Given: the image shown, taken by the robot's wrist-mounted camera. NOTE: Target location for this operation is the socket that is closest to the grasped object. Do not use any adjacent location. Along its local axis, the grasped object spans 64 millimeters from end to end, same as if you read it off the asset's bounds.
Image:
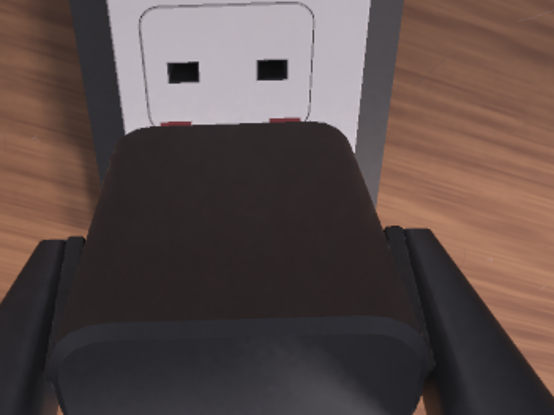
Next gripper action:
It's lined up and straight, so slide it straight in.
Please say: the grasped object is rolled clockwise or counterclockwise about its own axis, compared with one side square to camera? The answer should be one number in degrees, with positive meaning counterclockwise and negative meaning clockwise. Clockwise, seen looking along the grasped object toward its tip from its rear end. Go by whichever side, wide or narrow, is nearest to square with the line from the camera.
0.0
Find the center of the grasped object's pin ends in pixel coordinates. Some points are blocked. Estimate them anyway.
x=230, y=127
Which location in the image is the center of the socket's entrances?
x=227, y=71
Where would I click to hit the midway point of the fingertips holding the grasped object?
x=234, y=249
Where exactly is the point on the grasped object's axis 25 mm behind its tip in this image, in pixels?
x=232, y=196
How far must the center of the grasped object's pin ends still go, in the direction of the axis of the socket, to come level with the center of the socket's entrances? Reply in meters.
0.0295 m
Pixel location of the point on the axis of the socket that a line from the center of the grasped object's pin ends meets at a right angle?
x=229, y=127
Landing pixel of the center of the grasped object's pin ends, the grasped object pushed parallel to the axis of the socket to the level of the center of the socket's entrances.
x=228, y=71
